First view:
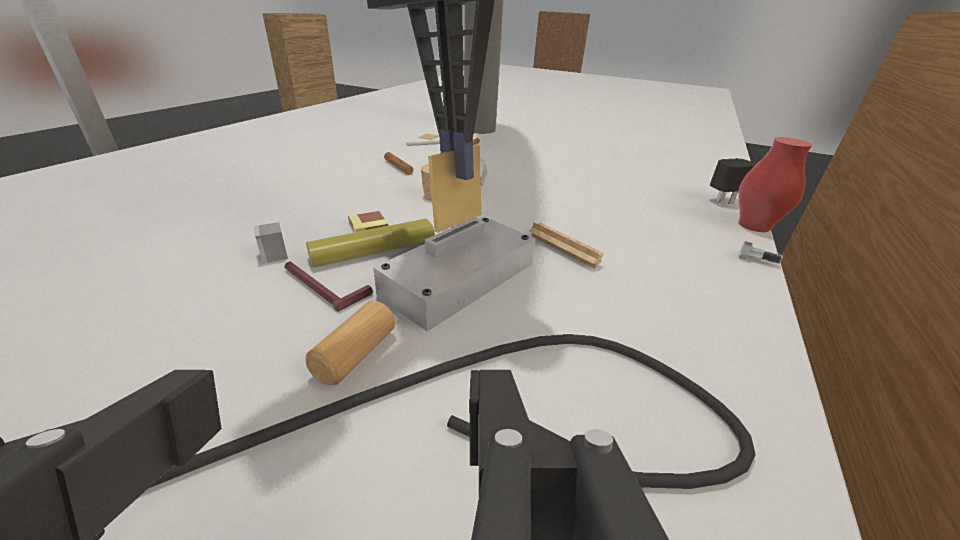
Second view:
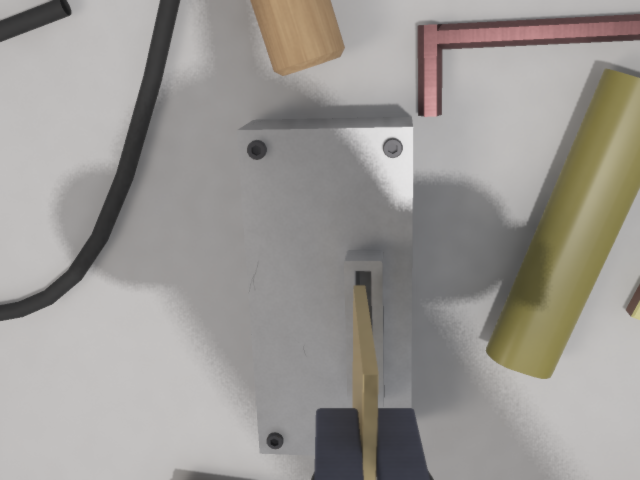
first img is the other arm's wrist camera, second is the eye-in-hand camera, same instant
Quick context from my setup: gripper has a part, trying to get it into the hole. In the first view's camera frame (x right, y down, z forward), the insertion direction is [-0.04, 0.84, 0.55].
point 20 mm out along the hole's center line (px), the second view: x=360, y=375

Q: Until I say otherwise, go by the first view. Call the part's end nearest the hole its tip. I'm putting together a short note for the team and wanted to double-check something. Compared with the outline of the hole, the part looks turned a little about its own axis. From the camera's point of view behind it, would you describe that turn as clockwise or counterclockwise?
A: Clockwise

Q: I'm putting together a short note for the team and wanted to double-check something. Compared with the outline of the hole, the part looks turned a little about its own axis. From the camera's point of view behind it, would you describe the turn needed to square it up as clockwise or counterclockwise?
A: Counterclockwise
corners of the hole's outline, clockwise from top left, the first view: x=431, y=239, x=474, y=220, x=479, y=222, x=435, y=242

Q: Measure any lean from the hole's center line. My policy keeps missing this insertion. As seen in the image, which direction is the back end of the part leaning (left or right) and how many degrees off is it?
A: Left, 4 degrees

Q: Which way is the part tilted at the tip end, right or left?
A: Right
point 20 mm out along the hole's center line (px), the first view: x=456, y=203
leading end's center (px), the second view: x=358, y=353
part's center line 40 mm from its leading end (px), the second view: x=366, y=437
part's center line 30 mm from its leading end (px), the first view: x=456, y=179
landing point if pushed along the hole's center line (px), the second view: x=359, y=344
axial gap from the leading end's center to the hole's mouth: 5.8 mm
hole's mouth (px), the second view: x=364, y=340
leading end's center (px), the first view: x=459, y=223
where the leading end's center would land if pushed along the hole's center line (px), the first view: x=458, y=230
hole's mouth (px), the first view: x=456, y=230

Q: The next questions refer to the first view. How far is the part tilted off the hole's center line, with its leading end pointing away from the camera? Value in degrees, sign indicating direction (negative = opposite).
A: -5

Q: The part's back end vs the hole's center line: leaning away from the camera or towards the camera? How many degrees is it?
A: away, 5 degrees

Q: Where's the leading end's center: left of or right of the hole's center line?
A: right

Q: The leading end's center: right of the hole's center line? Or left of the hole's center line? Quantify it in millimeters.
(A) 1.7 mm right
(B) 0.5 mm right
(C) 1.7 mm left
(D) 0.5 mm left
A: A

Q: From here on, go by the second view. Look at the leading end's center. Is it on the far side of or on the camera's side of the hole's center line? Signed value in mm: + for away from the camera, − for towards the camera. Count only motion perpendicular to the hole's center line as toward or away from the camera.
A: +1.2

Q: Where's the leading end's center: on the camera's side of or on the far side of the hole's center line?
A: far side
